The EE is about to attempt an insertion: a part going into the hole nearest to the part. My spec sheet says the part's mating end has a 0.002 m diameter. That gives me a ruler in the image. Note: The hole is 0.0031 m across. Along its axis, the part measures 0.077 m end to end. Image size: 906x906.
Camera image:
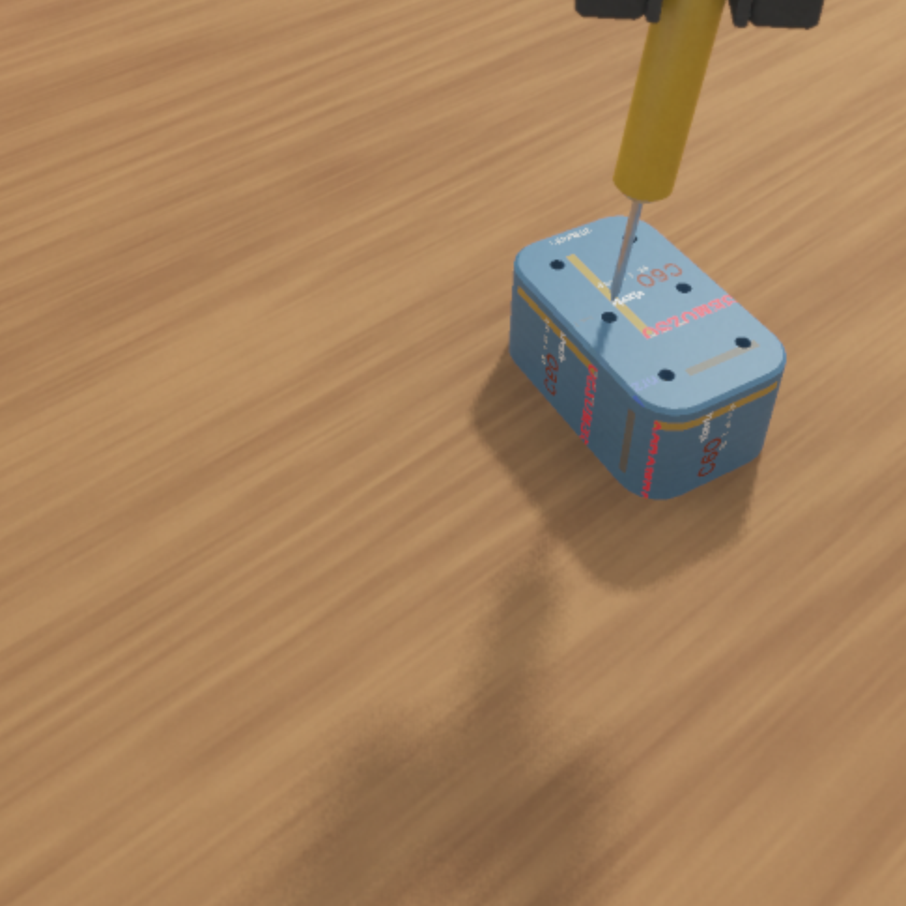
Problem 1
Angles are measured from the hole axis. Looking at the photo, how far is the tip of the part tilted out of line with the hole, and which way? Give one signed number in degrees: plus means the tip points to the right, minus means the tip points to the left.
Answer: -5.2°

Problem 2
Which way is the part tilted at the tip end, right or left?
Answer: Left

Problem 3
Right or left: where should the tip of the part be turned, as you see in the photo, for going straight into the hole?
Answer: right

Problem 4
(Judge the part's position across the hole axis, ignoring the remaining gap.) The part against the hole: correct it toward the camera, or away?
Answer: toward the camera

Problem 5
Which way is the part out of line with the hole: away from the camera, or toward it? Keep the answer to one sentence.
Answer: It is out of line away from the camera.

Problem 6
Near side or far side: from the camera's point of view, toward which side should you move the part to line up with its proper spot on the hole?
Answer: Near side
